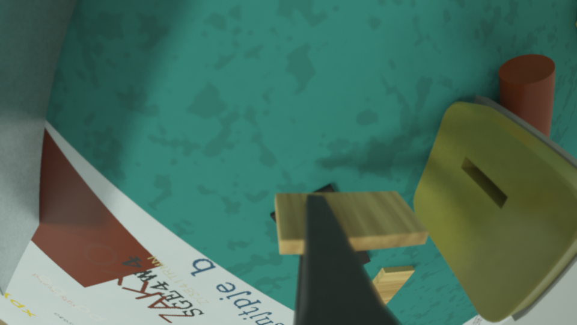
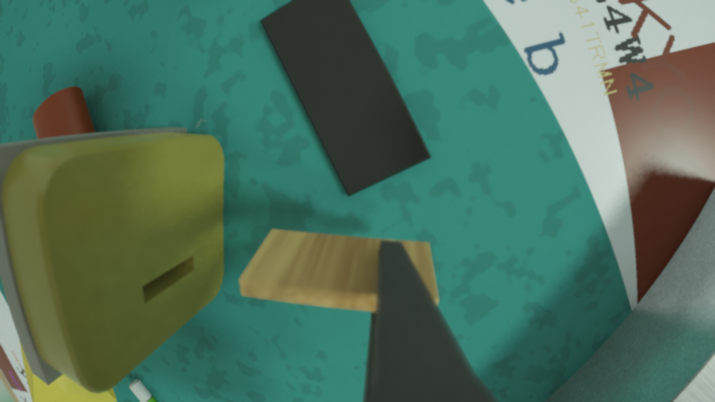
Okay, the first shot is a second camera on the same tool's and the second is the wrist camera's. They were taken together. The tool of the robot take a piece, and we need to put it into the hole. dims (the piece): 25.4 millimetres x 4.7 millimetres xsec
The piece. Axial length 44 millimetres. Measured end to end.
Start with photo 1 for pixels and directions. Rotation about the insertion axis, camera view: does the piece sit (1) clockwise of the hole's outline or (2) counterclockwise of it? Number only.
2

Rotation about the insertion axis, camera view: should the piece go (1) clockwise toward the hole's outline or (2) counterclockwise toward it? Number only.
1

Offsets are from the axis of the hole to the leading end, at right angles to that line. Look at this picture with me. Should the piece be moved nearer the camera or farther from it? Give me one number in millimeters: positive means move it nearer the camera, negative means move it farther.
+8 mm

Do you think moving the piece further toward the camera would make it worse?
No

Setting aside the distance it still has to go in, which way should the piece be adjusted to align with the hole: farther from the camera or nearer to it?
Nearer

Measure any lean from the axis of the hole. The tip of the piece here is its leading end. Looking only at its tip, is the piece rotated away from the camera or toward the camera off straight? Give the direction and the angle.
Toward the camera, 5°

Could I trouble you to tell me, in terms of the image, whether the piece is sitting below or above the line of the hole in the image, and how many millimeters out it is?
Below, 9 mm

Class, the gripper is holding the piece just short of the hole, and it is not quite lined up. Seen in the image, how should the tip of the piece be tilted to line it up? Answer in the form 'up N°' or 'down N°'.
up 2°

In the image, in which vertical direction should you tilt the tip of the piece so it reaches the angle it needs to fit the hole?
Up
